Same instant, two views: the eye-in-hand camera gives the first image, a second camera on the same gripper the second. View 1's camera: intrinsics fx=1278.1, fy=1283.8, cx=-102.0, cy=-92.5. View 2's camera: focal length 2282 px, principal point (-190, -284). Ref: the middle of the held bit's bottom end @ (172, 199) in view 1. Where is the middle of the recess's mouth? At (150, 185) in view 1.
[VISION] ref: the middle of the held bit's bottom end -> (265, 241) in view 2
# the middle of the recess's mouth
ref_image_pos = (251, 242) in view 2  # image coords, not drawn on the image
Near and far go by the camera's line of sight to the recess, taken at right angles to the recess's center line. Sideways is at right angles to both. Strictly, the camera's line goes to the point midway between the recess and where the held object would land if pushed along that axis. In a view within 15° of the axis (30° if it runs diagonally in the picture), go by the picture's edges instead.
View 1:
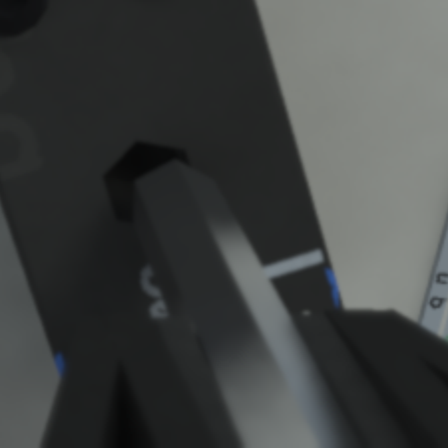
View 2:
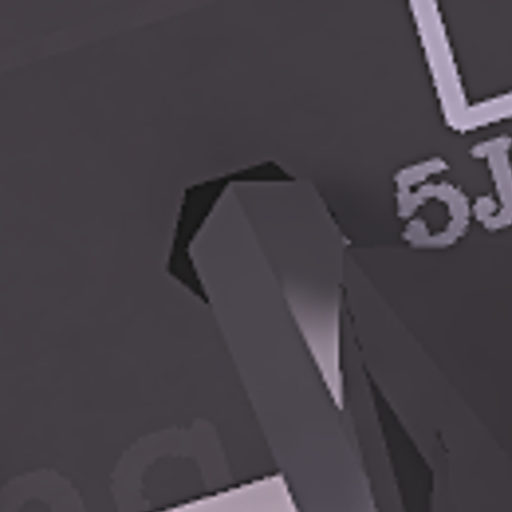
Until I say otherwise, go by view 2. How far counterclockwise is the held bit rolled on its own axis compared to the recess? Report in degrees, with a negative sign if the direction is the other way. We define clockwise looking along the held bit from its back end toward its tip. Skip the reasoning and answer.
-18

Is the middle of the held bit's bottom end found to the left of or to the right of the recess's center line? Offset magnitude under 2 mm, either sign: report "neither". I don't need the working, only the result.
neither

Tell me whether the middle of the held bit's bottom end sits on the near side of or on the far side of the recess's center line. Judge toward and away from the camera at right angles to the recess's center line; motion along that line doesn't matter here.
Near side

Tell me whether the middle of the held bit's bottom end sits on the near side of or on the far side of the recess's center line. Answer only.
Near side
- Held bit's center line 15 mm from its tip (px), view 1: (219, 301)
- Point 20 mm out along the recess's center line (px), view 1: (217, 319)
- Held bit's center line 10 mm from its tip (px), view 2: (323, 359)
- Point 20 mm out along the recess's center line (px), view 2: (367, 488)
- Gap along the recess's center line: 2.4 mm
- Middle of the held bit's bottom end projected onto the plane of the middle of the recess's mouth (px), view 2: (254, 217)
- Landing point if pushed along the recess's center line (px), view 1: (165, 186)

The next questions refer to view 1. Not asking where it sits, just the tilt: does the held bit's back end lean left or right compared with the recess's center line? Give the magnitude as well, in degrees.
1° left

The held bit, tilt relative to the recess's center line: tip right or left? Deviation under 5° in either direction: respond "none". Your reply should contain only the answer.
none

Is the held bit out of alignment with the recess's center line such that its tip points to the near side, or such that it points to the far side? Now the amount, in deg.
0°
